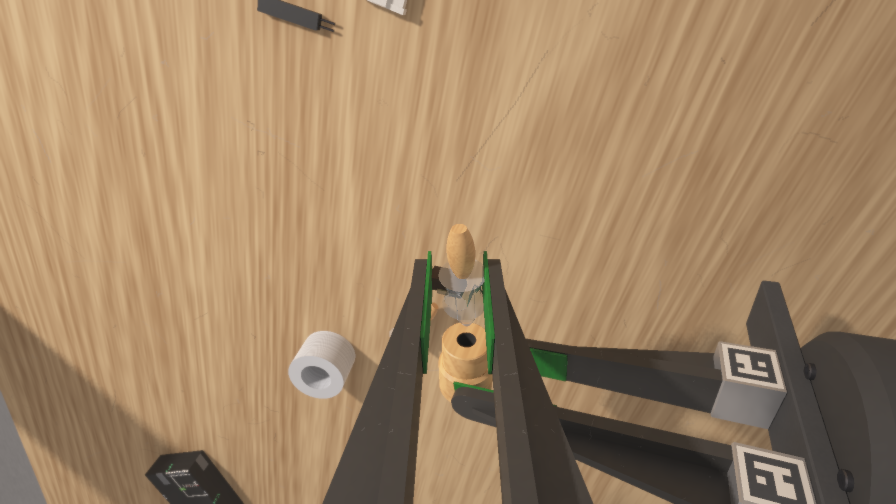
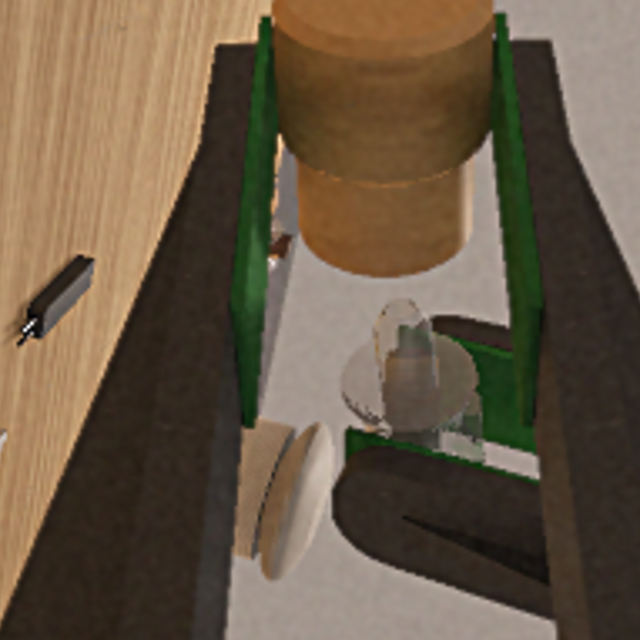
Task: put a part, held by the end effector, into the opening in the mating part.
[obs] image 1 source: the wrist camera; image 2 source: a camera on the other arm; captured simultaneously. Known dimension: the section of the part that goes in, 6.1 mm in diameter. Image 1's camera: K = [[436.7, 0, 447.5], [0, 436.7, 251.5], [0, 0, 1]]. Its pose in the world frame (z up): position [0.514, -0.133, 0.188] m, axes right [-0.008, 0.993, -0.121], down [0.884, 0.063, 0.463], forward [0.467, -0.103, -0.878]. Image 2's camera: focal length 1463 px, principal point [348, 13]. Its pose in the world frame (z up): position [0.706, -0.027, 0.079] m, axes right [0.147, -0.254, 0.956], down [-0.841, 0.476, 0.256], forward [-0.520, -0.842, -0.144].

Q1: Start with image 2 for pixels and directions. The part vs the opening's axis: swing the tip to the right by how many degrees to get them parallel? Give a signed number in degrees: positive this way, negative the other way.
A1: 5

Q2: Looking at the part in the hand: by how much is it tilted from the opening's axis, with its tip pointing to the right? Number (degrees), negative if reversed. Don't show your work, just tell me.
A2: -5
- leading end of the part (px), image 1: [466, 322]
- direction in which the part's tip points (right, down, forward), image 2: [-0.11, -0.85, -0.52]
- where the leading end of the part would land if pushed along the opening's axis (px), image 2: [399, 227]
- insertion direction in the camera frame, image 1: [0.01, 0.79, 0.61]
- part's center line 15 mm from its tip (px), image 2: [412, 411]
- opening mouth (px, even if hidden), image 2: [385, 224]
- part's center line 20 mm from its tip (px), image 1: [463, 280]
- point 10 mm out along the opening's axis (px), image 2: [386, 302]
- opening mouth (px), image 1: [466, 339]
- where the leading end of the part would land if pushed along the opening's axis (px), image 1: [466, 342]
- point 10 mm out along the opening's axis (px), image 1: [466, 320]
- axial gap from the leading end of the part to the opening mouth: 10 mm
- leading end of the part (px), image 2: [400, 308]

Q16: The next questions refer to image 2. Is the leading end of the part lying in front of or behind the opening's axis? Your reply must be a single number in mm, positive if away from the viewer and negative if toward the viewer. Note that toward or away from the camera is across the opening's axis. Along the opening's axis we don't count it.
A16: 0
